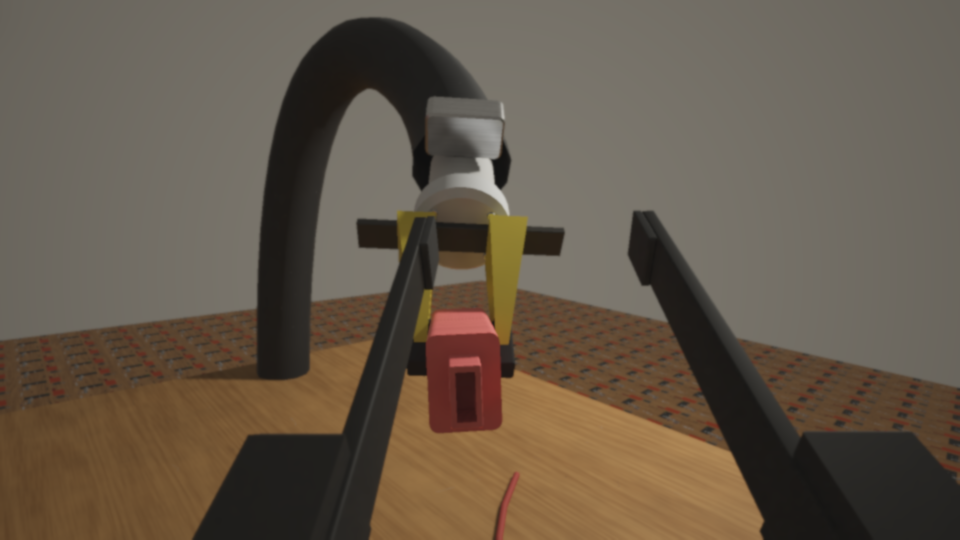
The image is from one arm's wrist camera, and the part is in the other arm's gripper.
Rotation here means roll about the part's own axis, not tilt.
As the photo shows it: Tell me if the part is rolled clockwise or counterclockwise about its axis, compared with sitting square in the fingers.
counterclockwise
